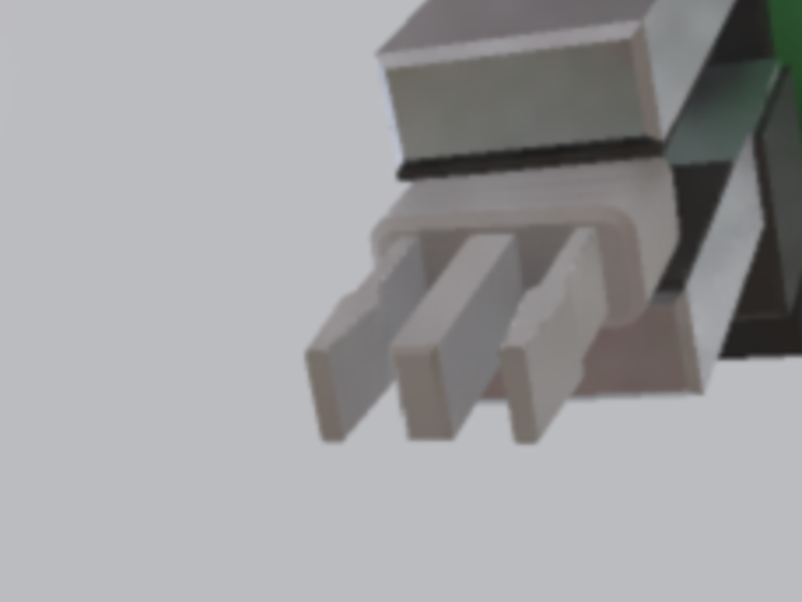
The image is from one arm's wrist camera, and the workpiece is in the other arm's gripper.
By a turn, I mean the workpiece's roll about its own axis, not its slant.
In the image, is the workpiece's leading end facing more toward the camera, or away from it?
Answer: Toward
